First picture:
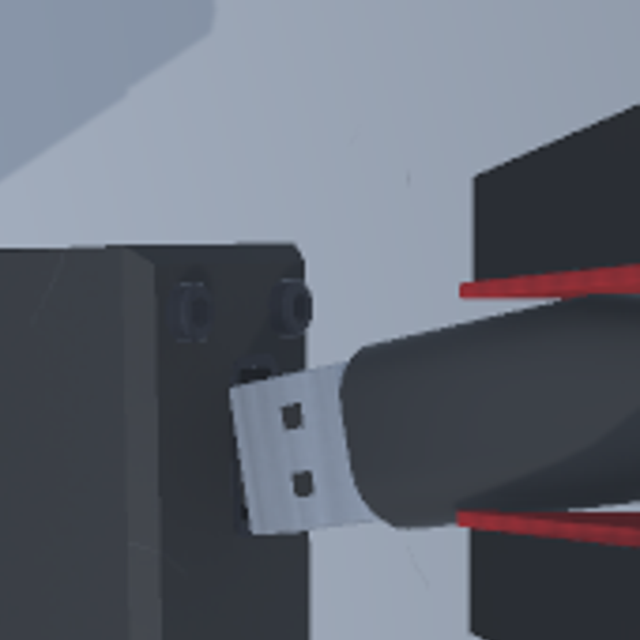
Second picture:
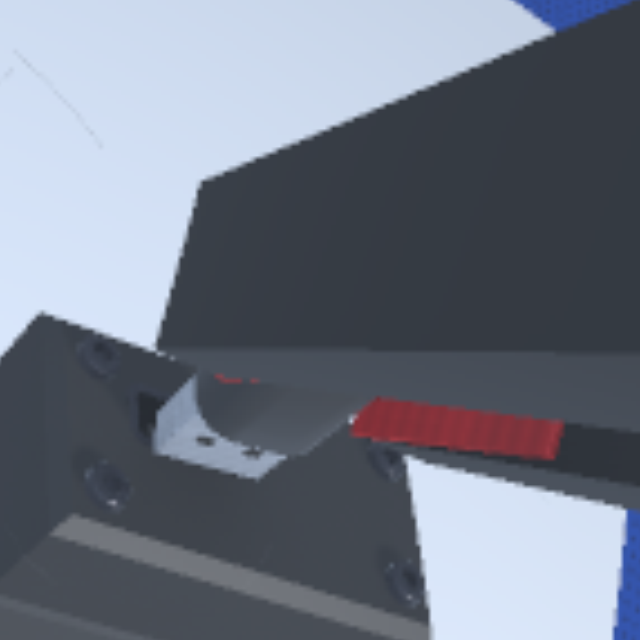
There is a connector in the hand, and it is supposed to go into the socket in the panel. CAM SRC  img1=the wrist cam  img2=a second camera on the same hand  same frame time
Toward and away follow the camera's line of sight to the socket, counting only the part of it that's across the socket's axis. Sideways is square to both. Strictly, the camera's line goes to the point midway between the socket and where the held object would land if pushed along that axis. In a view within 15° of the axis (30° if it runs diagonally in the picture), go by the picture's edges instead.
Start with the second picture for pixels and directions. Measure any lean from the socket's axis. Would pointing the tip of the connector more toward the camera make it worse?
No
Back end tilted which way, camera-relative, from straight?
Toward the camera.
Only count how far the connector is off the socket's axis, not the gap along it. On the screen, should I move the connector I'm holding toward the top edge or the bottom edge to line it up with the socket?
top
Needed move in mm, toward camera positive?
-1 mm
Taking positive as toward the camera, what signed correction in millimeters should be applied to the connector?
-1 mm
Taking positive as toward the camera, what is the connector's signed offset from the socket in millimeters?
+1 mm
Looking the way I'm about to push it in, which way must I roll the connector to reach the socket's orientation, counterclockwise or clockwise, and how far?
Counterclockwise, 3°.
